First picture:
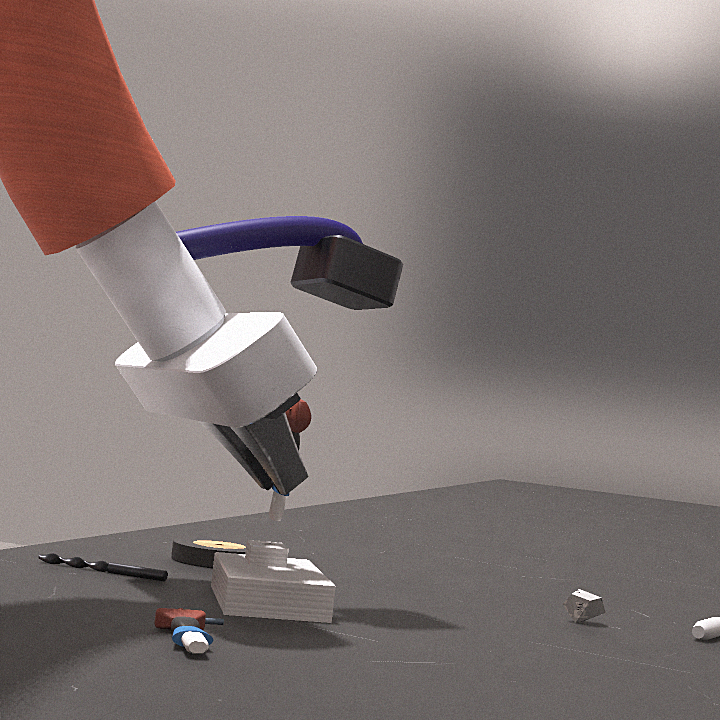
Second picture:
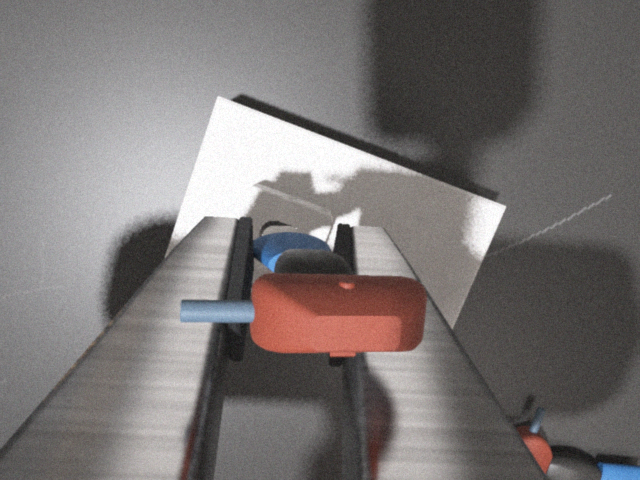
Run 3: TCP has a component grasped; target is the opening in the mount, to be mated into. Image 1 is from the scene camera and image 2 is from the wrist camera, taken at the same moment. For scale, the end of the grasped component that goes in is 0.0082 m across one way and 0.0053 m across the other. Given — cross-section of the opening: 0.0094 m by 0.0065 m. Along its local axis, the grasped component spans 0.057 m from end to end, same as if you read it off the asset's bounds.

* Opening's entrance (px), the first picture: (267, 543)
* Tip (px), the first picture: (274, 519)
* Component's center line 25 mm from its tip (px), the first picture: (285, 467)
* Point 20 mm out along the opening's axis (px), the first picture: (272, 501)
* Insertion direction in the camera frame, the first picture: [-0.11, 0.99, -0.03]
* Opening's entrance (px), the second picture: (279, 236)
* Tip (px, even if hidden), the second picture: (280, 237)
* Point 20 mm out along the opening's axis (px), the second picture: (275, 255)
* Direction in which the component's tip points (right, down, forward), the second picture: [-0.20, -0.17, 0.96]
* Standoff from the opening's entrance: 11.8 mm
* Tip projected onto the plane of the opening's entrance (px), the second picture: (282, 228)
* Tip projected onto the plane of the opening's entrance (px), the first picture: (272, 544)

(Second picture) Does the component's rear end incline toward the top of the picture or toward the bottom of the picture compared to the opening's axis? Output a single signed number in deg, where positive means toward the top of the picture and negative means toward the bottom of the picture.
1

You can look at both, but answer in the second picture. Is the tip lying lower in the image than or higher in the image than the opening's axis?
Higher

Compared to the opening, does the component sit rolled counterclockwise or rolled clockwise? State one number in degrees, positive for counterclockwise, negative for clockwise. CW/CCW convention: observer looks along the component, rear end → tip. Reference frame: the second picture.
16

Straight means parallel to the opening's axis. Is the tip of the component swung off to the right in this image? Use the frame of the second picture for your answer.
No.

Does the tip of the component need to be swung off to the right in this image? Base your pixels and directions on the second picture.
Yes.

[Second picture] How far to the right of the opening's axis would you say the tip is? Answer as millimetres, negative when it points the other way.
0.7

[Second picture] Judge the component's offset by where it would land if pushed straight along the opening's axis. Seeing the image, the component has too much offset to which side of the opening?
The right
